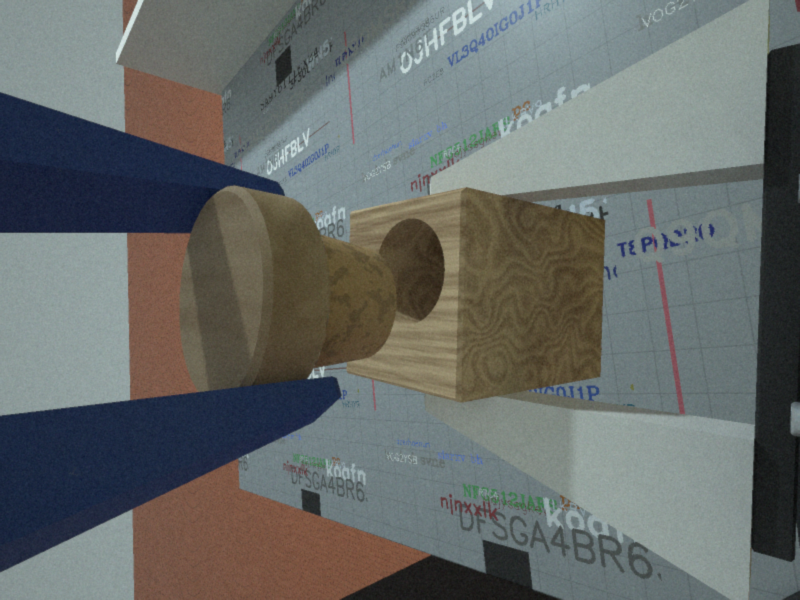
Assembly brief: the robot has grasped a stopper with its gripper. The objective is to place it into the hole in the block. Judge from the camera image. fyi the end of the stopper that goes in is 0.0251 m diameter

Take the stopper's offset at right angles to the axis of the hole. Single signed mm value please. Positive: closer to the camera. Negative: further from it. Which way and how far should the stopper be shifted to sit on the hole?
-11.5

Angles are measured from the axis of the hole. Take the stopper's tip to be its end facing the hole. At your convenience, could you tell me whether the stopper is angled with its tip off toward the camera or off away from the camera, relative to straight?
Away

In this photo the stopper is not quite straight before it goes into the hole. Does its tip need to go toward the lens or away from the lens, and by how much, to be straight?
Toward the lens, 3°

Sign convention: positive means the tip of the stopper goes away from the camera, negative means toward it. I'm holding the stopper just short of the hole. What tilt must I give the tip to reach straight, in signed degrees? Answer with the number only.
-3

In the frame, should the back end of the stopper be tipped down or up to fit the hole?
down

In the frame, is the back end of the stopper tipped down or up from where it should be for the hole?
up

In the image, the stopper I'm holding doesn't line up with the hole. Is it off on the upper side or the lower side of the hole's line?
lower
